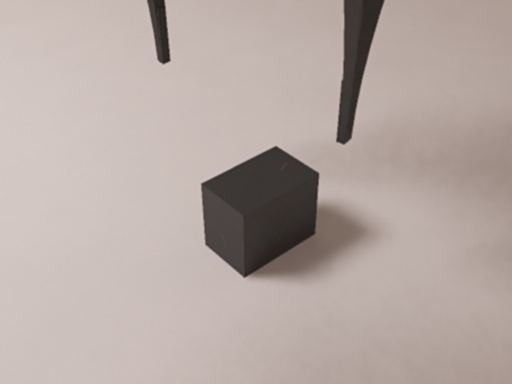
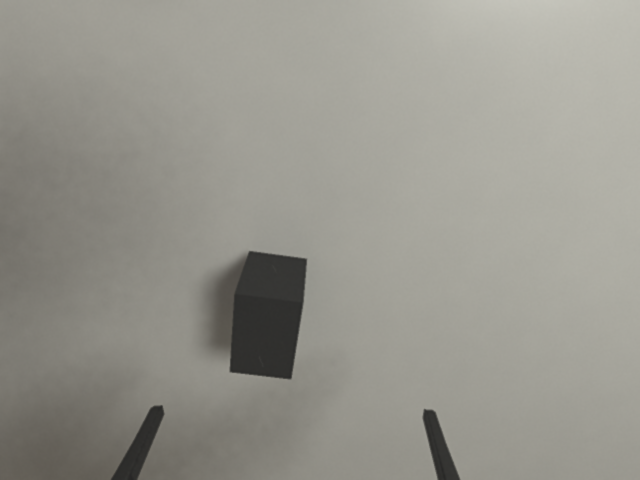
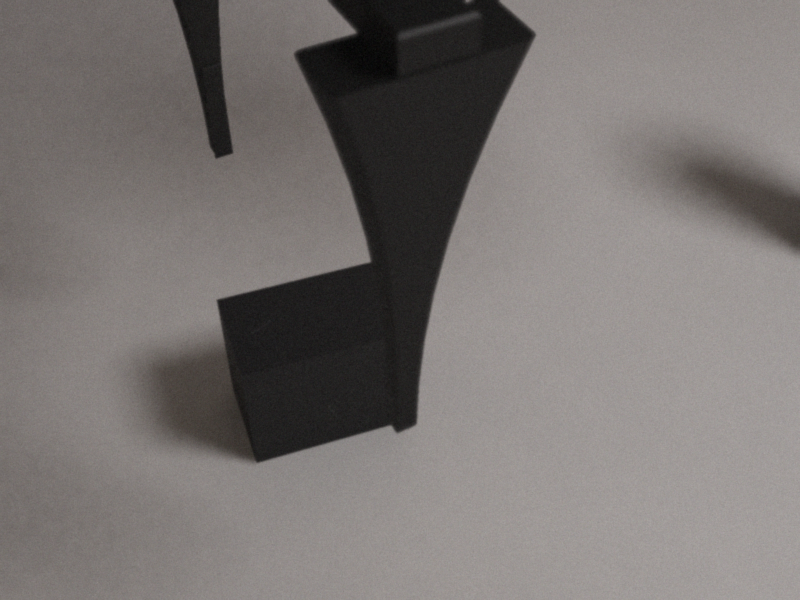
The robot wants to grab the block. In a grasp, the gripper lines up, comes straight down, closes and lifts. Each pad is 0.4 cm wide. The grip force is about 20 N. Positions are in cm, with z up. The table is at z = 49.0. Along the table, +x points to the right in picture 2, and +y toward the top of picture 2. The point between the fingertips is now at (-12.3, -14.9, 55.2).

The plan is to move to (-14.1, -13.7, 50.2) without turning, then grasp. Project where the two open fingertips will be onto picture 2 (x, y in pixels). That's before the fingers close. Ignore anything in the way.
(157, 293) and (360, 296)

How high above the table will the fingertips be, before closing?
1.2 cm

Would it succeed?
Yes.

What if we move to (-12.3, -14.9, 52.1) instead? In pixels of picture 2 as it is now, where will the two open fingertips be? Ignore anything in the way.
(190, 346) and (407, 349)

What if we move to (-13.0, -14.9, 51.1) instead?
(179, 330) and (385, 332)

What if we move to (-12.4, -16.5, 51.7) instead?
(194, 367) and (398, 370)

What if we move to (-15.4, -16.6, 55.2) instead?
(85, 440) and (330, 443)
